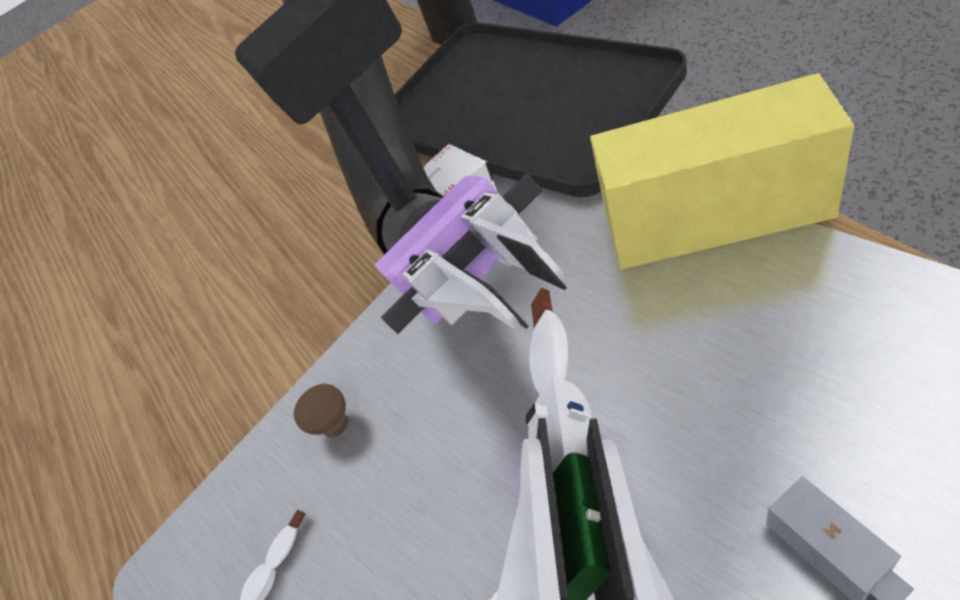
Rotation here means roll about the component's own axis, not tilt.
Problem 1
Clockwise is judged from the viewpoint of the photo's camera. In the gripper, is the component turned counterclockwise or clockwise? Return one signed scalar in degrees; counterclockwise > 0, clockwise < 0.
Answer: -23
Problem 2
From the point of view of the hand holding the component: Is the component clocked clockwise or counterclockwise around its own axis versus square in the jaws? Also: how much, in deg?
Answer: Clockwise, 23°
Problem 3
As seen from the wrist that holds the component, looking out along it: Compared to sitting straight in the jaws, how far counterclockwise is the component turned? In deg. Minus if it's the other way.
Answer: -23
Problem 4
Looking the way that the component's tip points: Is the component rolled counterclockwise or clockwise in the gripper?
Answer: Clockwise
